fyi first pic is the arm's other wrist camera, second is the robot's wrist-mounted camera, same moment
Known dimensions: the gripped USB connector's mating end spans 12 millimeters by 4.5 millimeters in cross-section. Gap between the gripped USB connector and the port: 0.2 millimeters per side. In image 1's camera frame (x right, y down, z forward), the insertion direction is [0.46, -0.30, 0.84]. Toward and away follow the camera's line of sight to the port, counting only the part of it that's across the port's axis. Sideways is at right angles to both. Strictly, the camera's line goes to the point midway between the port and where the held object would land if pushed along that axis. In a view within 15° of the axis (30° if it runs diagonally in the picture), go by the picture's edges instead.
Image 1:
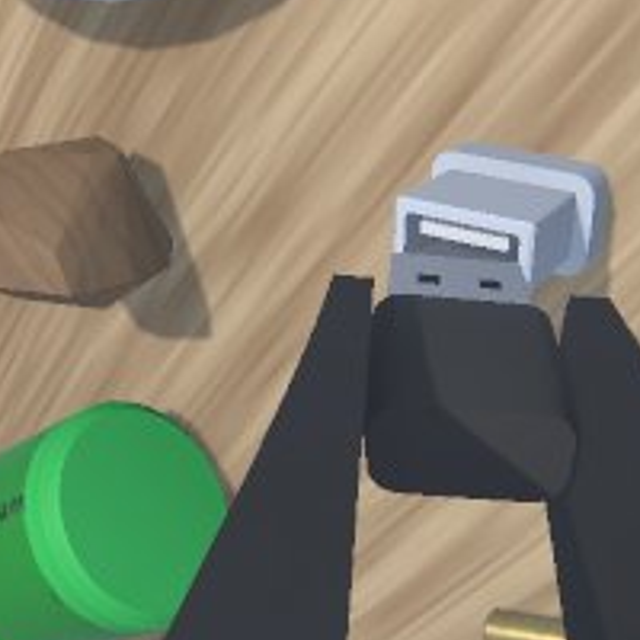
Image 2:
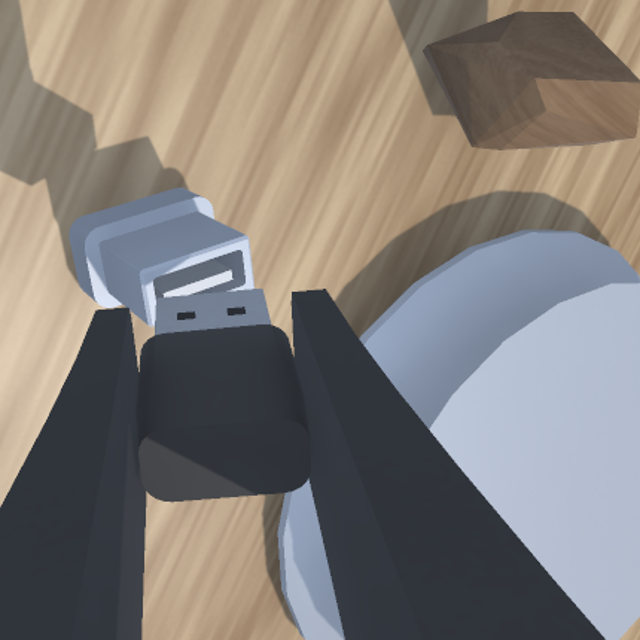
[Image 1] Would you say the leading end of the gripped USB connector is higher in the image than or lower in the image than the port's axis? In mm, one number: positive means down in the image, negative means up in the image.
0
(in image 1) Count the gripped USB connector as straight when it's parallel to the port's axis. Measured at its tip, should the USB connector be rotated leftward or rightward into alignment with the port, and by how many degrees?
Rightward, 27°
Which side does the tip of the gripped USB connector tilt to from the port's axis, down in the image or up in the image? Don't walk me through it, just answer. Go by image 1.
Up
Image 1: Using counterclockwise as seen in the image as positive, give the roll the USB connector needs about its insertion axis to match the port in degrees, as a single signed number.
3
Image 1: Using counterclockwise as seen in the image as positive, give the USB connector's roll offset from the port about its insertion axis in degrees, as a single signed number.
-3
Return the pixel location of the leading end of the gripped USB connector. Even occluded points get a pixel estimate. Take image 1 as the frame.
(454, 279)
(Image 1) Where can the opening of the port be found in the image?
(459, 246)
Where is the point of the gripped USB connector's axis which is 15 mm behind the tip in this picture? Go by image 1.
(461, 355)
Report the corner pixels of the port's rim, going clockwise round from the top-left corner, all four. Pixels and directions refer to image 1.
(405, 211), (520, 235), (515, 282), (403, 256)
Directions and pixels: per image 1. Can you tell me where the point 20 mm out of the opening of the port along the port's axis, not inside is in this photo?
(361, 314)
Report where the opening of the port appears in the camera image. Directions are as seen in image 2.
(200, 281)
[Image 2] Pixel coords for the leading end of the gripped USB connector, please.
(210, 310)
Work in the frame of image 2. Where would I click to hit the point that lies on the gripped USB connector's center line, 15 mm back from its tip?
(217, 375)
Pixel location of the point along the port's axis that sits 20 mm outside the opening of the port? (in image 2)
(294, 341)
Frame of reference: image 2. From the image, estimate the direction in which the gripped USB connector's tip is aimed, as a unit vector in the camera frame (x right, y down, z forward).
[0.01, -0.39, 0.92]
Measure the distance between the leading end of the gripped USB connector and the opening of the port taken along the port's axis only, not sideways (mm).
8
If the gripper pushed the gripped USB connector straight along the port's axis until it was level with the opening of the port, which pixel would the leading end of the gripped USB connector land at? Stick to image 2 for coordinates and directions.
(178, 288)
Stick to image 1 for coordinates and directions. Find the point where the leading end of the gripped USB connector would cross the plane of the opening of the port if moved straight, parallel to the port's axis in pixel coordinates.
(488, 254)
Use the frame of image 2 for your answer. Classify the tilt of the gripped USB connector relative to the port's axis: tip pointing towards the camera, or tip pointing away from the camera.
Away
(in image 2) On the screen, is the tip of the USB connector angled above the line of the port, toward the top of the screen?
Yes
